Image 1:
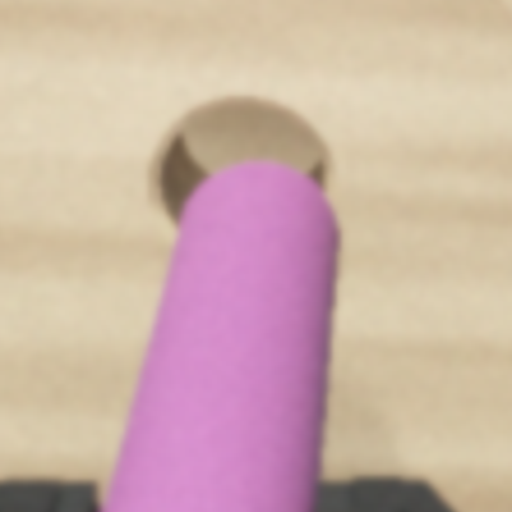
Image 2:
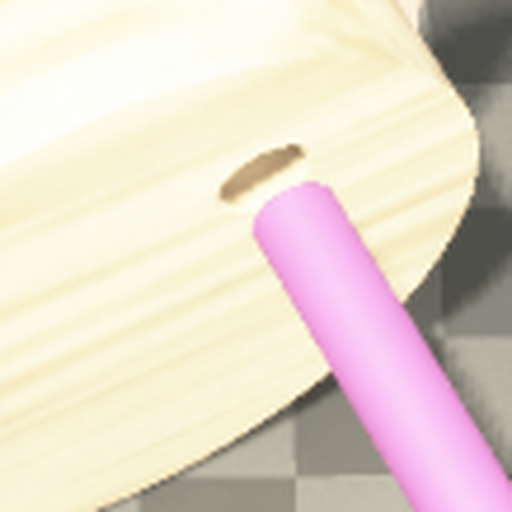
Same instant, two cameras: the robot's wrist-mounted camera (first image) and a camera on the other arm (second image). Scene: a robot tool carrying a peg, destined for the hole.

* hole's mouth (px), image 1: (242, 187)
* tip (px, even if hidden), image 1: (260, 235)
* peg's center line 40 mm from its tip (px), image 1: (218, 475)
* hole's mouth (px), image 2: (264, 180)
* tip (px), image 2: (288, 205)
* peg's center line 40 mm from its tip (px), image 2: (463, 498)
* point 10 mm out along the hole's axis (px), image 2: (306, 249)
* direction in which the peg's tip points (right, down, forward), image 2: [-0.47, -0.75, 0.47]
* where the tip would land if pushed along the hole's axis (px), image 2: (275, 185)
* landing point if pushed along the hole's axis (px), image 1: (262, 221)
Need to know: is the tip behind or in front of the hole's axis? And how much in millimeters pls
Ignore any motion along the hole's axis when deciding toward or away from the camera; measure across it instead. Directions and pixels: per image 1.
behind, 2 mm
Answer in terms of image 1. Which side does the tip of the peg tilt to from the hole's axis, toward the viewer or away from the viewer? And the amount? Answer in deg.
0 degrees
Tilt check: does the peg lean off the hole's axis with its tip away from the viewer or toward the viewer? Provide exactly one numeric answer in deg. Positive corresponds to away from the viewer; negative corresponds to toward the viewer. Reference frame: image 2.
0
